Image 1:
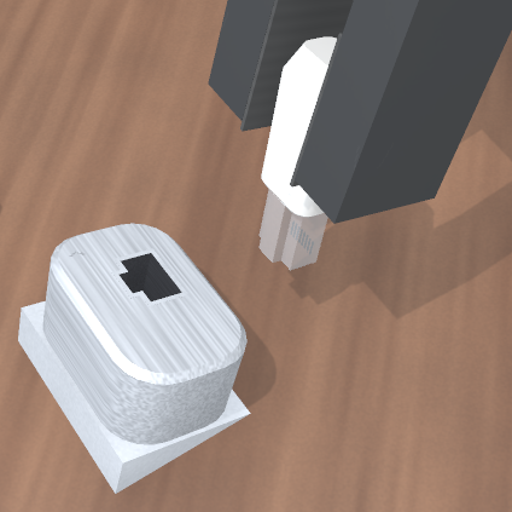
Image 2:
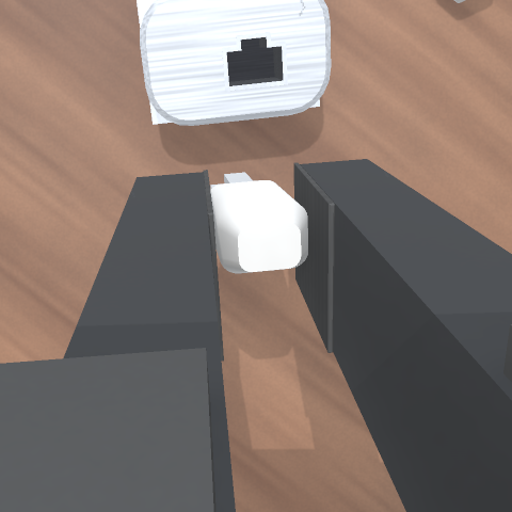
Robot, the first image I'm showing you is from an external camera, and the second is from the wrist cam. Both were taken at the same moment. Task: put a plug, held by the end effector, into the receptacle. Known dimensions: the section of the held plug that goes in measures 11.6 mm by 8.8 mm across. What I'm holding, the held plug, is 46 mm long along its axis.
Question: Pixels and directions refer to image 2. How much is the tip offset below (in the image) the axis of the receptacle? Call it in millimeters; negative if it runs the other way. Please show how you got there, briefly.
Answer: Tip at [235, 196], receptacle at [255, 66]
Gap along the axis ≈ 4.7 mm
Pushed straight in, it lands at [234, 191]
Its miss has a component of 125.1 px down in the image
Scale that way ≈ 4.38 px/mm
Offset = 125.1 / 4.38 = 28.6 mm
So: +28.6
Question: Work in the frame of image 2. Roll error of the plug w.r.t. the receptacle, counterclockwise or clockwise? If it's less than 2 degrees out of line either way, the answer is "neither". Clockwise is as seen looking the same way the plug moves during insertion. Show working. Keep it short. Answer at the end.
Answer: Across its tip, its midline runs from [211, 198] to [260, 194]
Matched to the receptacle, that would run from [211, 199] to [260, 193]
So it's rolled about 1° clockwise
So: neither
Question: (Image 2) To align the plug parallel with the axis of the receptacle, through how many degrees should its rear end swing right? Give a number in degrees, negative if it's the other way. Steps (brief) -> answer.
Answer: Tip at [235, 196]
30 mm back along its center line: [255, 225]
If it were straight, that would be at [246, 234]
The difference has a component of 8.1 px right
At about 5.3 px/mm, that's 8.1 / 5.3 = 1.5 mm
Its rear end leans asin(1.5 / 30) = 3° that way, so its tip points left
So: -3
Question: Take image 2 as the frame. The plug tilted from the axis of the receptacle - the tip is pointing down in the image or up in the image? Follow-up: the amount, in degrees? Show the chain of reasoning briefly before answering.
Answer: Tip at [235, 196]
30 mm back along its center line: [255, 225]
If it were straight, that would be at [246, 234]
The difference has a component of 8.8 px up in the image
At about 5.1 px/mm, that's 8.8 / 5.1 = 1.7 mm
Its rear end leans asin(1.7 / 30) = 3° that way, so its tip points down in the image
So: 3 degrees down
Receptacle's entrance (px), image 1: [151, 276]
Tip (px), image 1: [287, 249]
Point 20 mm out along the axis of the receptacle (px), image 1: [168, 199]
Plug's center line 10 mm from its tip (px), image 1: [296, 211]
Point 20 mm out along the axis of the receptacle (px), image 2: [265, 70]
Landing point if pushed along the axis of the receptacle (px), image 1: [281, 266]
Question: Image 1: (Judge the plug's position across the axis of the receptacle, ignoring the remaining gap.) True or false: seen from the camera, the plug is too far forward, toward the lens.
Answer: False
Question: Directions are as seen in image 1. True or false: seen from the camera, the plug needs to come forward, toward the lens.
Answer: True
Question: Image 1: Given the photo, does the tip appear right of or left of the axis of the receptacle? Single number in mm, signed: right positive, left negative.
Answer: +25.1
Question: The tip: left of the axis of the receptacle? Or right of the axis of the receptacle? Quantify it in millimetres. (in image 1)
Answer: 25.1 mm right
